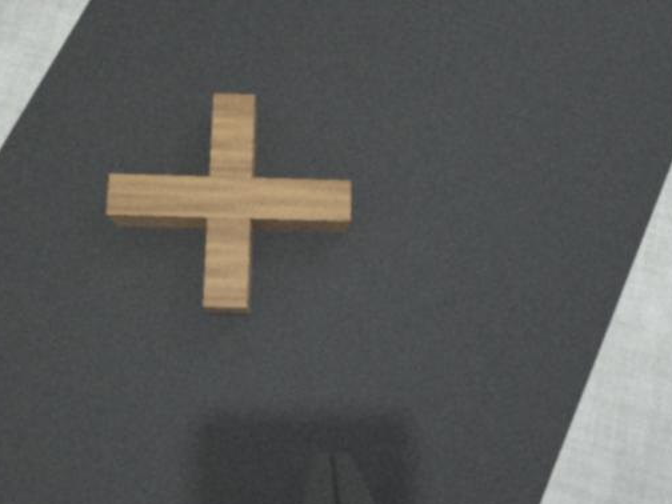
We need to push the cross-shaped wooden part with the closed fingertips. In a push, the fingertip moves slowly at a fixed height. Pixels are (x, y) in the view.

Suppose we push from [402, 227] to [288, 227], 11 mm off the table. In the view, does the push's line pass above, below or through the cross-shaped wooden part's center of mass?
Below it

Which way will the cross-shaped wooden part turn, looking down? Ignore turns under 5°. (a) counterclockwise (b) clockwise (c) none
b
